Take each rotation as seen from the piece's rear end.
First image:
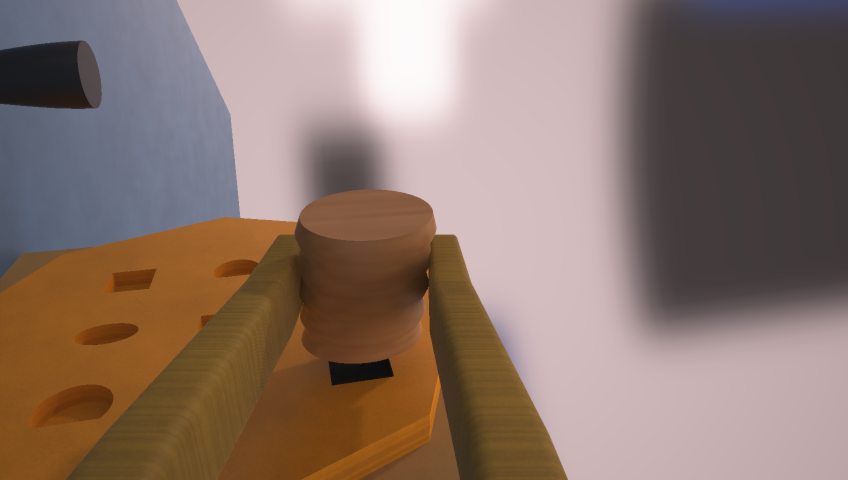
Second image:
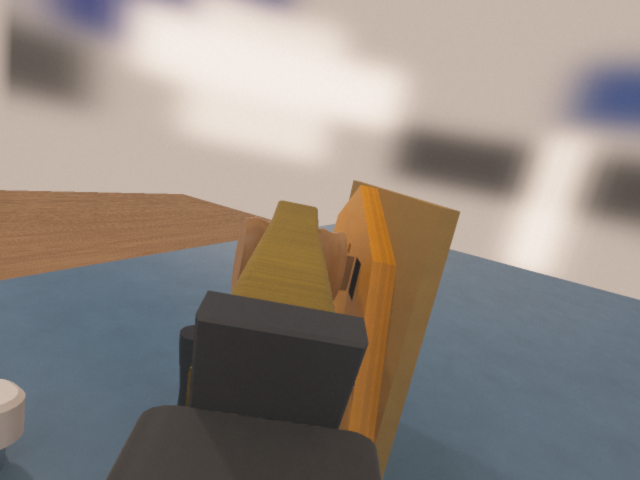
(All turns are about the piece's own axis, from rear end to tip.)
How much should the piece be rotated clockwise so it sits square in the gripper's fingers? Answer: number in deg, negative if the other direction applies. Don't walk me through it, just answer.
13
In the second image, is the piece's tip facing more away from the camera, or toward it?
away
